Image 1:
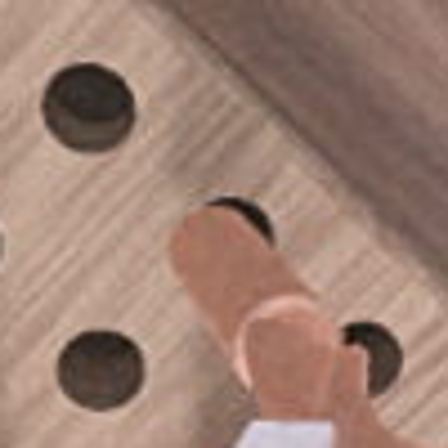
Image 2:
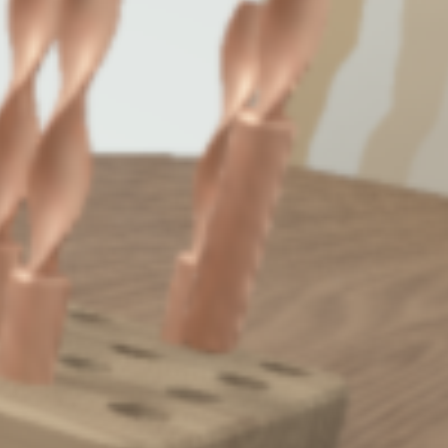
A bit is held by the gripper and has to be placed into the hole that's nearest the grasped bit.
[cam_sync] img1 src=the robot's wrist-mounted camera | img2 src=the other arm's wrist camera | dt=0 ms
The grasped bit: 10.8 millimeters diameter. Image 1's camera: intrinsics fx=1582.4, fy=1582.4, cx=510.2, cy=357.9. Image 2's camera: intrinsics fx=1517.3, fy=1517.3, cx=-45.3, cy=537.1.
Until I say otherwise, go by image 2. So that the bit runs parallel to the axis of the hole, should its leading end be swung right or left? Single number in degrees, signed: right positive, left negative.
2.7
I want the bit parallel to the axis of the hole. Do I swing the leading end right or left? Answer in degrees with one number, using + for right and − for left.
2.7
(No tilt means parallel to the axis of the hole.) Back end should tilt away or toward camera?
away
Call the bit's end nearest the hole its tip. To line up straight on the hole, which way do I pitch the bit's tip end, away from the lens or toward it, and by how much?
Toward the lens, 7.7°
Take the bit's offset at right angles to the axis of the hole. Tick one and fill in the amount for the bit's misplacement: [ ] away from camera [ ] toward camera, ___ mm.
Away from camera, 3.0 mm
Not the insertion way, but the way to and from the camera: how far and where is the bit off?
3.0 mm too far from the camera
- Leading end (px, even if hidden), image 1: (211, 248)
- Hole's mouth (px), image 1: (231, 240)
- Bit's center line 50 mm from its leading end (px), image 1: (312, 378)
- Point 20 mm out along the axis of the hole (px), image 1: (240, 280)
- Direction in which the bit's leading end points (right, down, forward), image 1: [-0.35, -0.30, 0.89]
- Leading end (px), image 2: (206, 345)
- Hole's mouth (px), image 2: (195, 395)
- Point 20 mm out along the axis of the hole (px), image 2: (219, 287)
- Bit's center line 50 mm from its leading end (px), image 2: (281, 66)
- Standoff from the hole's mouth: 8.9 mm
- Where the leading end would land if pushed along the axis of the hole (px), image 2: (195, 392)
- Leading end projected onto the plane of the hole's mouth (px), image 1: (208, 231)
